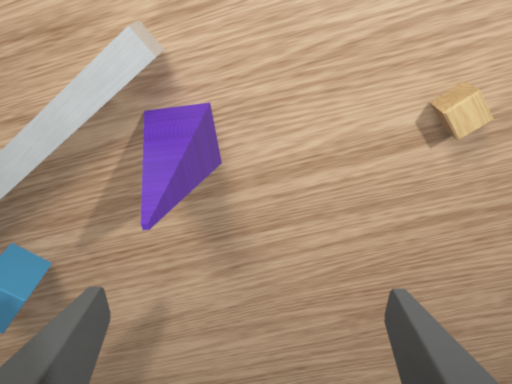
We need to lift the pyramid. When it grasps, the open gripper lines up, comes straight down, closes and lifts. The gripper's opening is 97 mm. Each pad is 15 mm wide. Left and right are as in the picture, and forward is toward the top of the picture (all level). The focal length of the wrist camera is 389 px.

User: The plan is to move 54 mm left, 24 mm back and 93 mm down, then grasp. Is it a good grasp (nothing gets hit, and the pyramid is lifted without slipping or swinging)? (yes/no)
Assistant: yes
